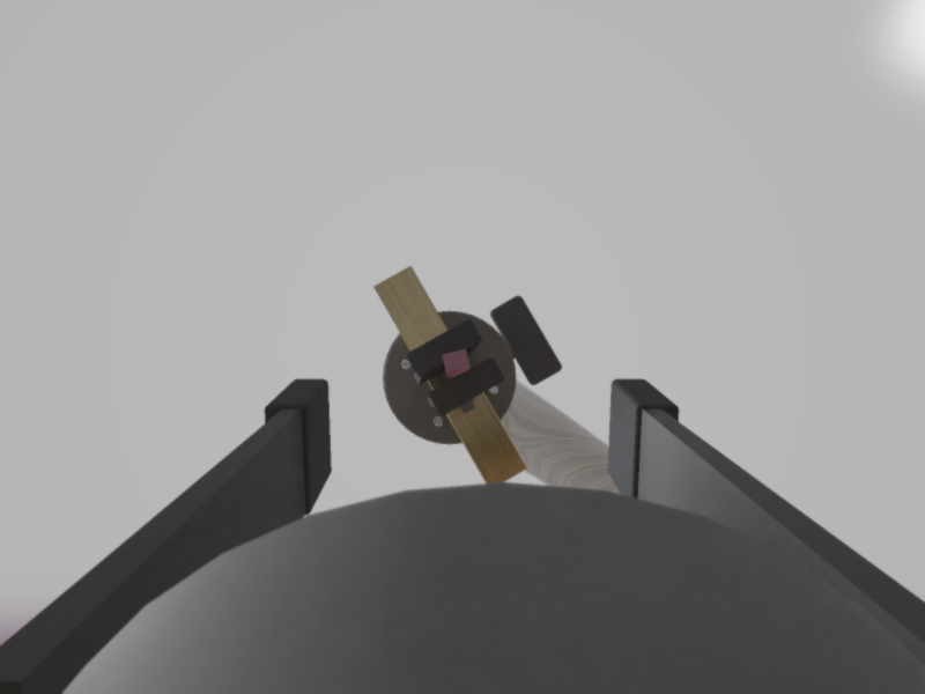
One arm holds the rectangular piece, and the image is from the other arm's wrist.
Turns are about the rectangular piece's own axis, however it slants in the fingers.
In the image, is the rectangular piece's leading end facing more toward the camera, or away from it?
toward

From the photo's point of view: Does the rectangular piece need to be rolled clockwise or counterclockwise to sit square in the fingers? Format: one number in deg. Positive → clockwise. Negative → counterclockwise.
-16

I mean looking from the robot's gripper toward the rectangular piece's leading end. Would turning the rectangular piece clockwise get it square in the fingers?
yes

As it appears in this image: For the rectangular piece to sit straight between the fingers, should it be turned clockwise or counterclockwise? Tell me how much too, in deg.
16° counterclockwise

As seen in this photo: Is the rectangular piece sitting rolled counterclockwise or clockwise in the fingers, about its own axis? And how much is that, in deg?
16° clockwise
